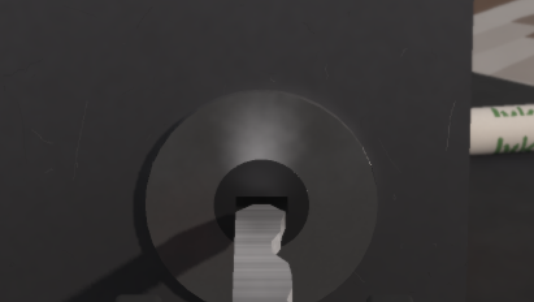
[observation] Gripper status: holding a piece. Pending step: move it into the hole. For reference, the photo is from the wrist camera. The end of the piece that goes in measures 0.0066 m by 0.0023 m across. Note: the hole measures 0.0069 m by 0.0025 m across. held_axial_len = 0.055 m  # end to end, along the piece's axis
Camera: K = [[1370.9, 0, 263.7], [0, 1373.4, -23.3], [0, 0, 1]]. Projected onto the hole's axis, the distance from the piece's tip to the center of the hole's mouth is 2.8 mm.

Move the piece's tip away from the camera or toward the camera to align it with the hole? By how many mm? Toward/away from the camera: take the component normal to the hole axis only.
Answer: 0 mm
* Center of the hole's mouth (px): (261, 205)
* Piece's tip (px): (261, 212)
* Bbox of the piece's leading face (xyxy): [253, 204, 269, 220]
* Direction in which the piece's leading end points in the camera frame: [-0.01, -0.17, 0.99]
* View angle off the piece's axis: 20 deg
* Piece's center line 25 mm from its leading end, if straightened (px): (262, 288)
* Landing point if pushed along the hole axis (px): (261, 205)
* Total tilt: 0 deg
